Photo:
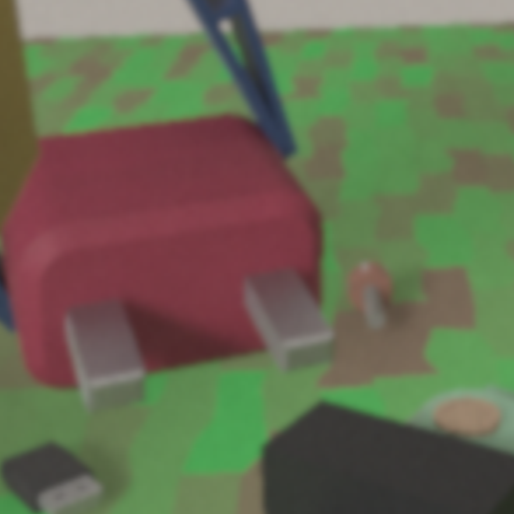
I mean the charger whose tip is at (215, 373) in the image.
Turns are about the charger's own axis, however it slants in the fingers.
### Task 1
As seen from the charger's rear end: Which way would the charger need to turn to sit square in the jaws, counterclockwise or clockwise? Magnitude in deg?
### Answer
clockwise, 27 degrees

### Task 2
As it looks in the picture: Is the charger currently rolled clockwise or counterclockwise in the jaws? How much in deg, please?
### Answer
clockwise, 27 degrees

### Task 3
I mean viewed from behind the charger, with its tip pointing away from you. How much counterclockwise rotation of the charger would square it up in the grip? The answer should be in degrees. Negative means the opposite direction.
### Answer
-27
